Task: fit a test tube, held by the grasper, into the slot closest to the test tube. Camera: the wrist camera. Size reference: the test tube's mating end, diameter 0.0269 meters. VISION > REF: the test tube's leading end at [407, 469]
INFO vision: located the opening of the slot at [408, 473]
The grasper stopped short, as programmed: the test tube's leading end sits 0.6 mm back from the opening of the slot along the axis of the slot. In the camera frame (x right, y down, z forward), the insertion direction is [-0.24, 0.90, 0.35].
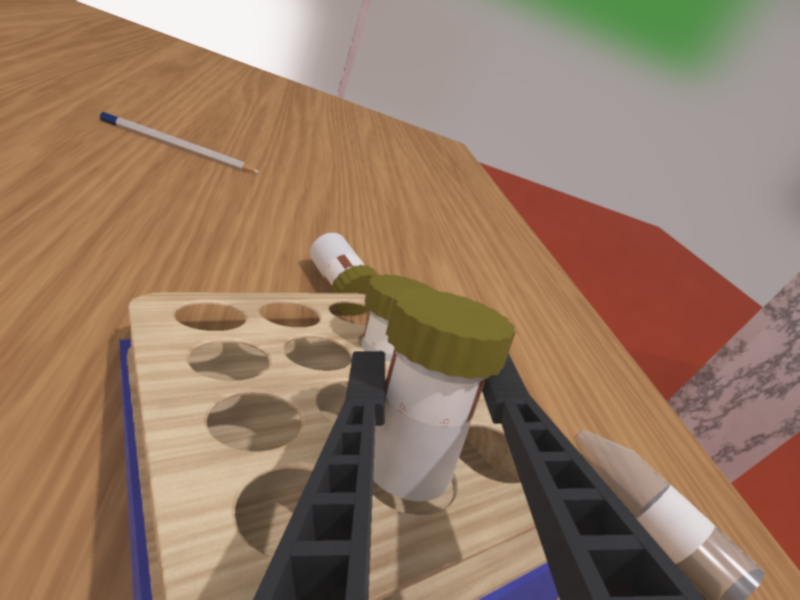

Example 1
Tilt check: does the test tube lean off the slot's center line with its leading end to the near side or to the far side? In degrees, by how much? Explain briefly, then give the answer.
If it were straight, the test tube would be seen about 49° from end-on
It's seen about 51° from end-on
Its back end leans 51 - 49 = 2° to the far side, so its leading end points to the near side
Final answer: 2 degrees to the near side

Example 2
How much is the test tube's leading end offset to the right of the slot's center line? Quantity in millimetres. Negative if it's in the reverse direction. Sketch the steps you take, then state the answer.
Leading end at [407, 469], slot at [408, 473]
Gap along the axis ≈ 0.6 mm
Pushed straight in, it lands at [406, 471]
Its miss has a component of 2.3 px left
Scale that way ≈ 3.26 px/mm
Offset = 2.3 / 3.26 = 0.7 mm
Final answer: -0.7
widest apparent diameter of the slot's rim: 97 px
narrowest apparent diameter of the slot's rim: 67 px
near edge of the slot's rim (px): [397, 508]
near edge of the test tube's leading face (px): [398, 496]
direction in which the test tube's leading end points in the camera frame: [-0.23, 0.92, 0.32]
